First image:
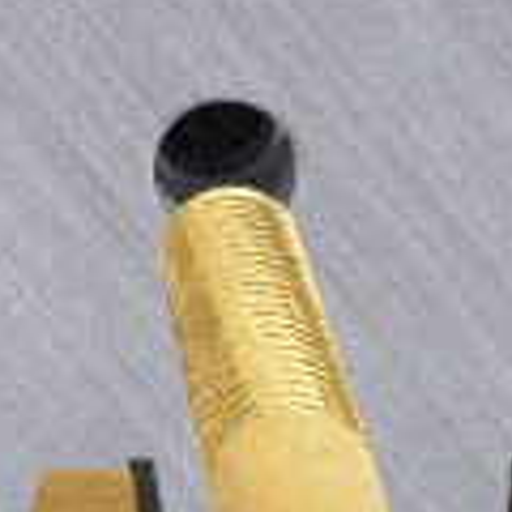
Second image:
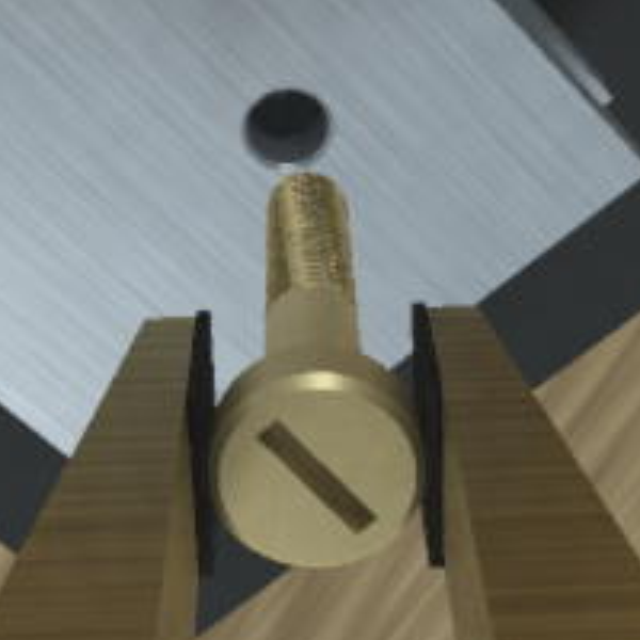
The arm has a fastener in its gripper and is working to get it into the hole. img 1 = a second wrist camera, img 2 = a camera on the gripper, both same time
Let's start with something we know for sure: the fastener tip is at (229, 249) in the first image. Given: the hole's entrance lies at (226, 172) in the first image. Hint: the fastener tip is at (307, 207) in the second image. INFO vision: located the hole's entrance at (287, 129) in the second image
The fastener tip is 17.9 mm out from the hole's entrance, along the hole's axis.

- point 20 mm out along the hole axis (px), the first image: (246, 249)
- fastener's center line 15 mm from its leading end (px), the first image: (260, 366)
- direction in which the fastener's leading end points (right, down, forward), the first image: [0.00, -0.27, 0.96]
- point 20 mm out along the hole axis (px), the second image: (300, 224)
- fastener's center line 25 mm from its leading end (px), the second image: (311, 313)
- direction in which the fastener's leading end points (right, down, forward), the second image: [-0.02, -0.32, 0.95]
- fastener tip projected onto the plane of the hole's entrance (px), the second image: (295, 125)
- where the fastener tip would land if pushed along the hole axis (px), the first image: (212, 181)
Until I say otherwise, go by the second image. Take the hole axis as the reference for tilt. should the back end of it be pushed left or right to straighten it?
right
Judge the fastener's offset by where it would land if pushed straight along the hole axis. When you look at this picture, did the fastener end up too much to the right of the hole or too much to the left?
right
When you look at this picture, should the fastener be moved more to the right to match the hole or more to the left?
left
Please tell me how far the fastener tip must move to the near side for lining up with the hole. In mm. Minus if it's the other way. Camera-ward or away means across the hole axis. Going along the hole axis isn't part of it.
-0.5
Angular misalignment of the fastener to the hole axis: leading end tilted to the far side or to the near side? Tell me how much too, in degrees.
far side, 9.5°
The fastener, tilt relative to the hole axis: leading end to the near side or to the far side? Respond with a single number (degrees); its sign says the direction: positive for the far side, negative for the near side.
9.5
